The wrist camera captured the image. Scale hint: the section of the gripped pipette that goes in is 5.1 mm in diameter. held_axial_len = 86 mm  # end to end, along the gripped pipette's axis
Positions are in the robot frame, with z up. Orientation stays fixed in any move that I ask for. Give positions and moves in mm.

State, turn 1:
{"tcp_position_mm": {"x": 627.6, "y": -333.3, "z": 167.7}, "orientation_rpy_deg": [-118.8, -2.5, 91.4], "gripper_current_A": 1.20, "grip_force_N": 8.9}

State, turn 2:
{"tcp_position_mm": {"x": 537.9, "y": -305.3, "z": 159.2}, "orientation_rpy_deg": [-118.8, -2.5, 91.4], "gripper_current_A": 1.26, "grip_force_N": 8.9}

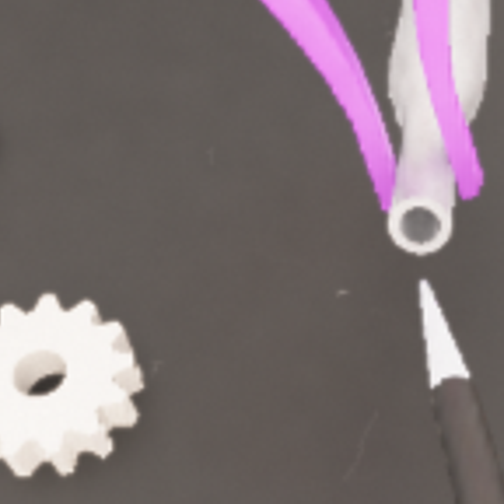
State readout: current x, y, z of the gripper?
{"x": 537.9, "y": -305.3, "z": 159.2}
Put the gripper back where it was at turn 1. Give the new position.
{"x": 627.6, "y": -333.3, "z": 167.7}
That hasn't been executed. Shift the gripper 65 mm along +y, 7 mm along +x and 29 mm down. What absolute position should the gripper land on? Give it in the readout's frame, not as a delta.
{"x": 544.9, "y": -240.3, "z": 130.2}
